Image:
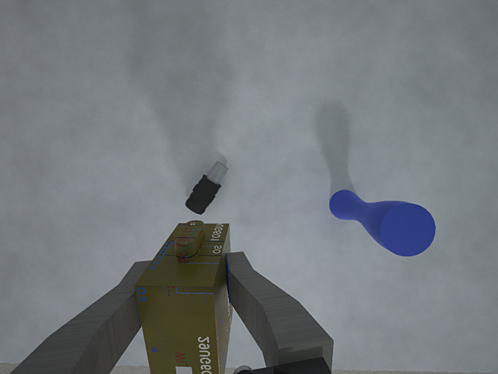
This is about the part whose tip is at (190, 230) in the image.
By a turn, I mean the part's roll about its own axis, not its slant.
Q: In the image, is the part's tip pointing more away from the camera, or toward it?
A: Toward
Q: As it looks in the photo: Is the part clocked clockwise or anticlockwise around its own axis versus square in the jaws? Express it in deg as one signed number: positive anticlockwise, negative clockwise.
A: -13
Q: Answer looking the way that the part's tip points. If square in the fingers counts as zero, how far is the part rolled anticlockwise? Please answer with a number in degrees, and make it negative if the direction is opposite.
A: 13
